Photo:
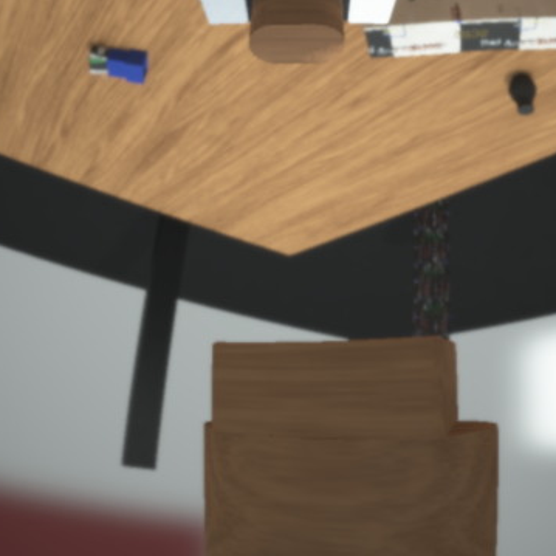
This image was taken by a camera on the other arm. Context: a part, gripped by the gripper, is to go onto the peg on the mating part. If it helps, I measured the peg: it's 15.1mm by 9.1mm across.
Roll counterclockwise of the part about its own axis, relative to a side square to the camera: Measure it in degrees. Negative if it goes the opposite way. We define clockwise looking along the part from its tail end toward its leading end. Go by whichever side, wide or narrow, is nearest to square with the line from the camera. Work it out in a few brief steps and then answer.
Across its leading end, its midline runs from (246, 345) to (449, 339)
Square to the camera, that would run from (236, 344) to (448, 340)
So it's rolled about 17° counterclockwise
Answer: 17
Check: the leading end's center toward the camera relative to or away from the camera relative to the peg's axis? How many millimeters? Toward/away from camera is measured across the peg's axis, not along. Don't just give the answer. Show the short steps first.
Leading end at (342, 344), peg at (296, 44)
Gap along the axis ≈ 45.7 mm
Pushed straight on, it lands at (334, 45)
Its miss has a component of 1.4 px away from the camera
Scale that way ≈ 4.3 px/mm
Offset = 1.4 / 4.3 = 0.3 mm
Answer: 0.3 mm away
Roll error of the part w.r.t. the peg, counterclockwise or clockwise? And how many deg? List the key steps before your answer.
Across its leading end, its midline runs from (246, 345) to (449, 339)
Matched to the peg, that would run from (235, 343) to (446, 340)
So it's rolled about 21° counterclockwise
Answer: 21 degrees counterclockwise
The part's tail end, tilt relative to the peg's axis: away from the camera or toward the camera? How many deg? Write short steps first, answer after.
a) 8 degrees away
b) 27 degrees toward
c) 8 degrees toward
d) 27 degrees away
Leading end at (342, 344)
20 mm back along its center line: (343, 509)
If it were straight, that would be at (344, 514)
The difference has a component of 3.3 px away from the camera
At about 1.14 px/mm, that's 3.3 / 1.14 = 2.9 mm
Its tail end leans asin(2.9 / 20) = 8° that way, so its leading end points toward the camera
Answer: a
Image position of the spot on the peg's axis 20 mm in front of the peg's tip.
(294, 153)
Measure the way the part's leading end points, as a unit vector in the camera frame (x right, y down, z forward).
[0.00, -0.95, 0.32]
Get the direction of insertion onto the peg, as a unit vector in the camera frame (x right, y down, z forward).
[0.00, -0.89, 0.46]
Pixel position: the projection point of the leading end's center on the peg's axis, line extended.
(292, 344)
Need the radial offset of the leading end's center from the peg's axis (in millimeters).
5.9
